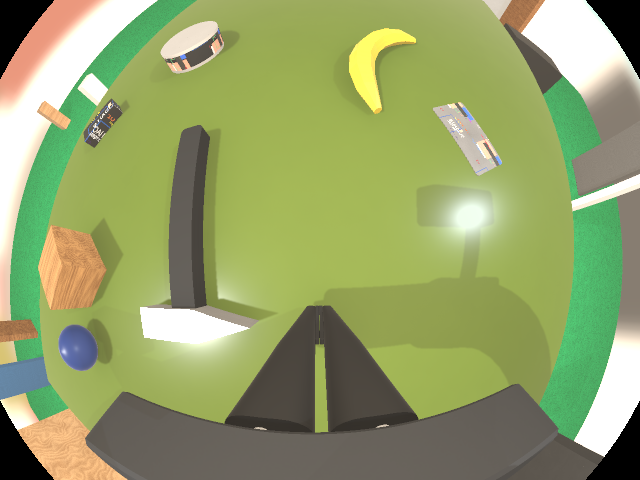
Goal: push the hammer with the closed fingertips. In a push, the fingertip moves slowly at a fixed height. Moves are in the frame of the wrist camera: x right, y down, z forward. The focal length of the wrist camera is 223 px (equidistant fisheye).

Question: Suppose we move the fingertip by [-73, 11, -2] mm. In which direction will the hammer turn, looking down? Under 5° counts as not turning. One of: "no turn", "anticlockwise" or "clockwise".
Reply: clockwise
